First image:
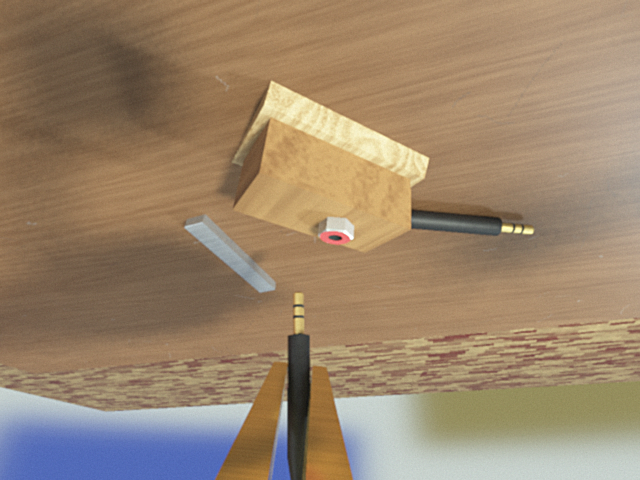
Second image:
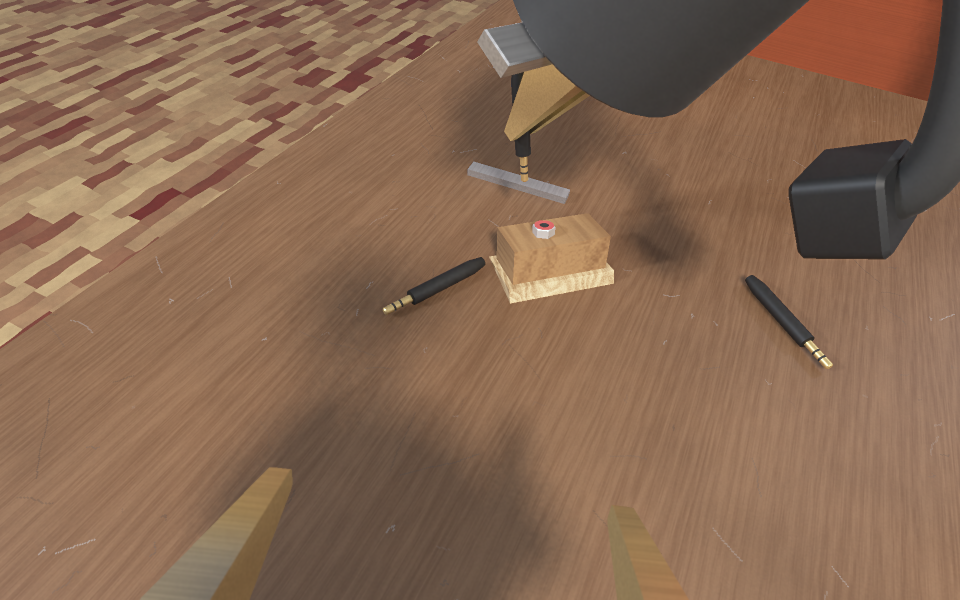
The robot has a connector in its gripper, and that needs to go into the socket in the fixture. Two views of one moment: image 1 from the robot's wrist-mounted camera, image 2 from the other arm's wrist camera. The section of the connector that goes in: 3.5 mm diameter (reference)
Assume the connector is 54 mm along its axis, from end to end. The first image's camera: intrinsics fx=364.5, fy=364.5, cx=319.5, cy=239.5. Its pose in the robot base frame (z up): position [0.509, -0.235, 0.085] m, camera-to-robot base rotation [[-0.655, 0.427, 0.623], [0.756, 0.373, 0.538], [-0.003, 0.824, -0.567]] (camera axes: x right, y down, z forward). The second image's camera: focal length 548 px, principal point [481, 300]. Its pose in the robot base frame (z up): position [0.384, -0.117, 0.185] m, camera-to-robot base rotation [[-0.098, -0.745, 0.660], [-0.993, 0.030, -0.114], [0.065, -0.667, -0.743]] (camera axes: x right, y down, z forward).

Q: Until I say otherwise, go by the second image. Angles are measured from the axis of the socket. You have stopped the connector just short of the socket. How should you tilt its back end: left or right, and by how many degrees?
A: Right, 5°
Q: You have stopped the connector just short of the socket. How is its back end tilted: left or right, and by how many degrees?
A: Left, 5°
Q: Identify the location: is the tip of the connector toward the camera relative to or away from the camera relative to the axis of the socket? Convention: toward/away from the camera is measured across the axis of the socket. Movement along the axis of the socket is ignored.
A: away
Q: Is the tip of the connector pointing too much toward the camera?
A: No
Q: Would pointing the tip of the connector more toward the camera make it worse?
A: No
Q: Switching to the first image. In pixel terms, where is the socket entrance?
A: [335, 237]
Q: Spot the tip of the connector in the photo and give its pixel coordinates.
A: [298, 292]
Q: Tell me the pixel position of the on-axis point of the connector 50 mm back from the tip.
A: [299, 467]
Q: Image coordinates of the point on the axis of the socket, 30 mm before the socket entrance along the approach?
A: [325, 342]
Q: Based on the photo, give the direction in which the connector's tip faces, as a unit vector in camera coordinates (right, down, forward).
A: [-0.03, -0.92, 0.40]
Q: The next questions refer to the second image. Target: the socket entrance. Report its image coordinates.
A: [544, 225]
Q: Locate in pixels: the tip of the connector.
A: [524, 180]
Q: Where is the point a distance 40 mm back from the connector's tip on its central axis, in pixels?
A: [520, 97]
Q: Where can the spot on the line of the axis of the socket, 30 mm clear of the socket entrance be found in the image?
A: [549, 162]
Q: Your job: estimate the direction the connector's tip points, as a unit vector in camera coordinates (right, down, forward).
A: [0.10, 0.74, 0.66]
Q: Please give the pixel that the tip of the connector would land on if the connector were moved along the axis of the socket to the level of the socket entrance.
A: [523, 202]
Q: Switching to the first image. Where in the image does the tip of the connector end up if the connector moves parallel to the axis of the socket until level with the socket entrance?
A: [302, 260]
